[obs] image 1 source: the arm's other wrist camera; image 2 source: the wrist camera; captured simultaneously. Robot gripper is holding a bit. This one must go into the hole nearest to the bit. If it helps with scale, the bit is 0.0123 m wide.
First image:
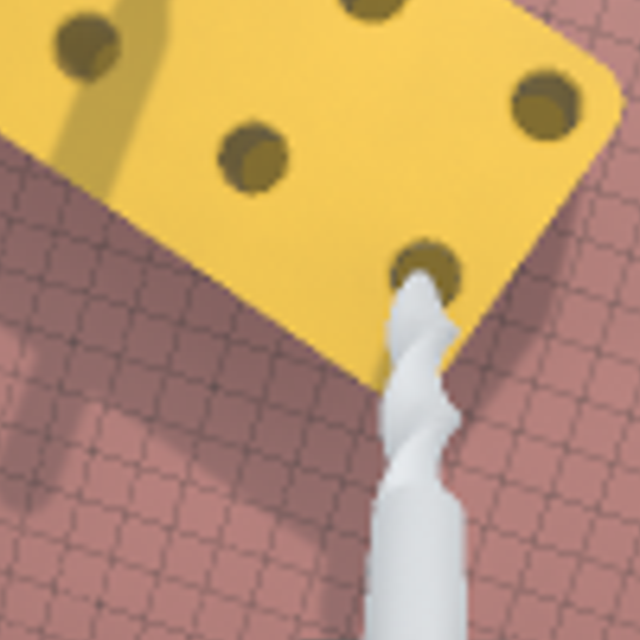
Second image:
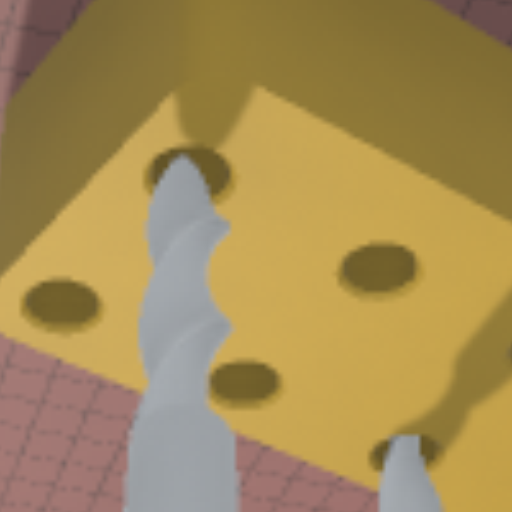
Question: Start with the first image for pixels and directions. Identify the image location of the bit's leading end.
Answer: (424, 301)

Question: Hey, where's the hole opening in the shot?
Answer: (425, 278)

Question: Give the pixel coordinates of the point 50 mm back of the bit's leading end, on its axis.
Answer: (420, 438)

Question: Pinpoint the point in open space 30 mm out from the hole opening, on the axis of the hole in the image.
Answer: (423, 278)

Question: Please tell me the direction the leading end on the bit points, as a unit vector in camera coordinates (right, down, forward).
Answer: [0.04, -0.52, 0.85]

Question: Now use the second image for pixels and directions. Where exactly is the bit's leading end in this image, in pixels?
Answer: (189, 192)

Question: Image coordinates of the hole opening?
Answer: (190, 178)

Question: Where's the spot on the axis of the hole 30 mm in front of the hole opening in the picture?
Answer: (188, 327)

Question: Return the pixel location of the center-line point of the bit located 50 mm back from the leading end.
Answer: (185, 352)

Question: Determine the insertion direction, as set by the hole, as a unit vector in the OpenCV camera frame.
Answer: [0.03, -0.81, 0.59]

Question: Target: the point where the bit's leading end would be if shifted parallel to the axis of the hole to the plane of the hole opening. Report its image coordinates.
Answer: (190, 160)

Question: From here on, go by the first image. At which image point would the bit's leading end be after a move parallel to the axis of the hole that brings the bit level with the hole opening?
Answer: (424, 300)

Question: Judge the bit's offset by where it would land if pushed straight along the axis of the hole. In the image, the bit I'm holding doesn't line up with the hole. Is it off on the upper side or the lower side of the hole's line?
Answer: lower

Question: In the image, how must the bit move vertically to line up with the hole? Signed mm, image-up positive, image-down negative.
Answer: +4.1 mm

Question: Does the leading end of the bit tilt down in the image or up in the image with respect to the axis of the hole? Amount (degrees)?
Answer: up, 23°

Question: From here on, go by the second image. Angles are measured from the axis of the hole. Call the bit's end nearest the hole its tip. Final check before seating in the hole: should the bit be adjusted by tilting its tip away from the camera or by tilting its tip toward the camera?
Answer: It should be adjusted by tilting its tip 23° toward the camera.

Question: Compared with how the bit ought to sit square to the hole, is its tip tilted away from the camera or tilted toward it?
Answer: Away from the camera
